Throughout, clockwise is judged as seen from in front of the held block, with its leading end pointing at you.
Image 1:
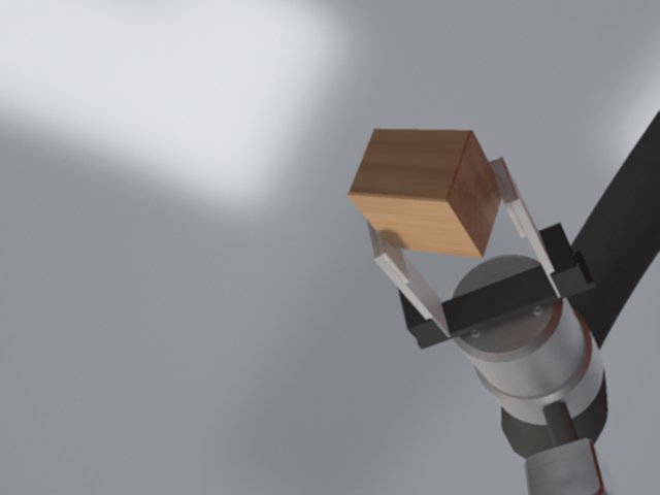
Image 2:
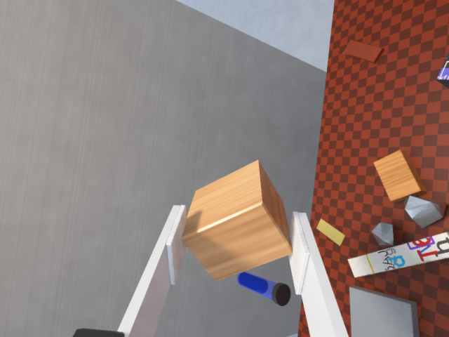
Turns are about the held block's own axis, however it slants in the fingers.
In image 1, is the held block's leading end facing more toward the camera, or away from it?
toward
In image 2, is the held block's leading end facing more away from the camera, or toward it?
away
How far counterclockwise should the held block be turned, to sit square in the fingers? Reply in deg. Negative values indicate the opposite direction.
+32.0
